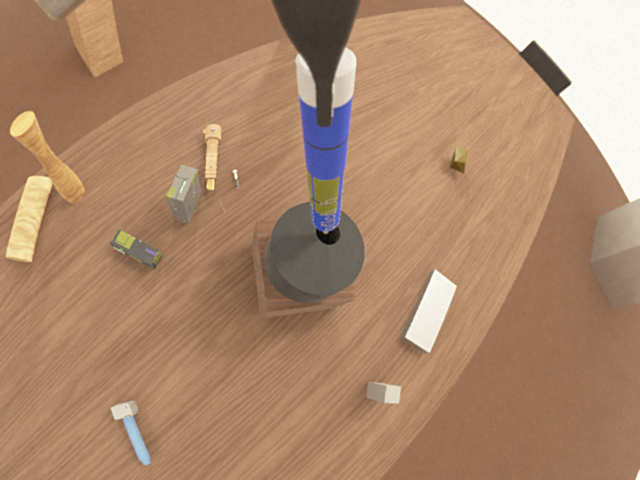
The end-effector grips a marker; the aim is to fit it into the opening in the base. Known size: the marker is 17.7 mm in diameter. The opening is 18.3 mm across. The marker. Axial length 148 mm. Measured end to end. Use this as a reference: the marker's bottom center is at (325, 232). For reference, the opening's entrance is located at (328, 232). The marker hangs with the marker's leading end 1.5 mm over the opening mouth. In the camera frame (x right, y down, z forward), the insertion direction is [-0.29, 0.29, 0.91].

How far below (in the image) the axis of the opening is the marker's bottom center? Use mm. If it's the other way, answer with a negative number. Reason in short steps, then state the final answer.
Bottom at (325, 232), opening at (328, 232)
Gap along the axis ≈ 1.5 mm
Pushed straight in, it lands at (325, 233)
Its miss has a component of 0.8 px down in the image
Scale that way ≈ 1.31 px/mm
Offset = 0.8 / 1.31 = 0.6 mm
Answer: 0.6
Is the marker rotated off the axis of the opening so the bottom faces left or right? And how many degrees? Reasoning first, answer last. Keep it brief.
Bottom at (325, 232)
50 mm back along its center line: (325, 201)
If it were straight, that would be at (351, 202)
The difference has a component of 24.9 px left
At about 1.71 px/mm, that's 24.9 / 1.71 = 14.6 mm
Its top leans asin(14.6 / 50) = 17° that way, so its bottom points right
Answer: 17° right
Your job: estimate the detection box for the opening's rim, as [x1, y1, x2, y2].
[315, 220, 340, 244]
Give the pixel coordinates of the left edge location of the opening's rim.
(315, 231)
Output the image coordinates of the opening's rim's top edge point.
(328, 220)
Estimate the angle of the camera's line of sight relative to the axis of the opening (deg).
27
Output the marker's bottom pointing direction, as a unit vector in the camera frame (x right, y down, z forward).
[0.00, 0.29, 0.96]
